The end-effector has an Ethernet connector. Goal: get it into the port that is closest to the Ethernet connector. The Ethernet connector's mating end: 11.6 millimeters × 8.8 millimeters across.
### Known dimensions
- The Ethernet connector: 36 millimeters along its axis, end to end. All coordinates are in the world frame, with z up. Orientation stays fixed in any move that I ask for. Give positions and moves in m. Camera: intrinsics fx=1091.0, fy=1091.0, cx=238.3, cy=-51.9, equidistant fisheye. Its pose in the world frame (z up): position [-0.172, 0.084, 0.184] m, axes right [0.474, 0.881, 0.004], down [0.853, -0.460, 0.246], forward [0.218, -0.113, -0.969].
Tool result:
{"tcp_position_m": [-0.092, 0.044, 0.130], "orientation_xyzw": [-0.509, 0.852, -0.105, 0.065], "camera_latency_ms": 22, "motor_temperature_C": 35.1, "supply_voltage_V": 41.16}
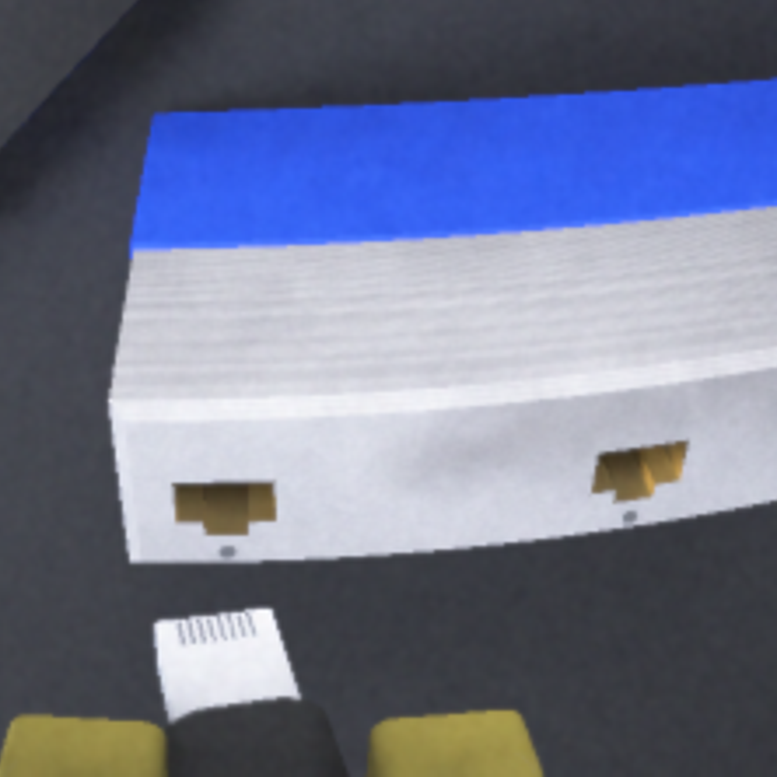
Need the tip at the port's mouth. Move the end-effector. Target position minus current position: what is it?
[0.002, 0.000, -0.022]
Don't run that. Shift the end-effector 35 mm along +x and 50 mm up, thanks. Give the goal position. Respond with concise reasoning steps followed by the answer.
Now at [-0.092, 0.044, 0.130]
Move by [0.035, 0.000, 0.050]
x: -0.092 + 0.035 = -0.057
y: 0.044 + 0.000 = 0.044
z: 0.130 + 0.050 = 0.180
So: [-0.057, 0.044, 0.180]
